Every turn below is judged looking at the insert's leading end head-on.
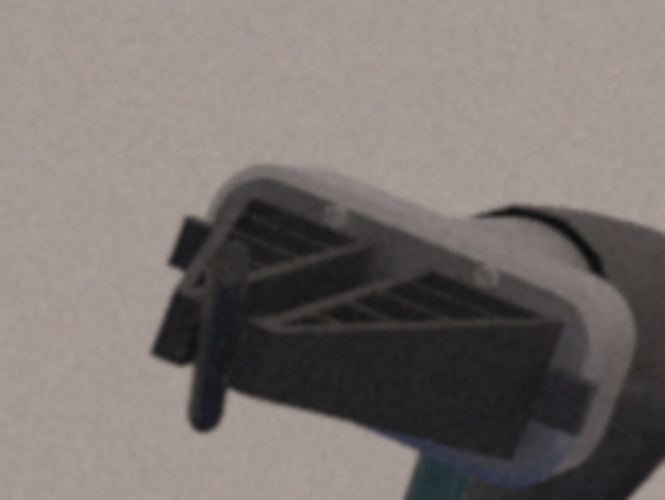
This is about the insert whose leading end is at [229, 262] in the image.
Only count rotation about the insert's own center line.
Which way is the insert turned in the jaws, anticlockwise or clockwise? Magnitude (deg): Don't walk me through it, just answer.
Anticlockwise, 21°
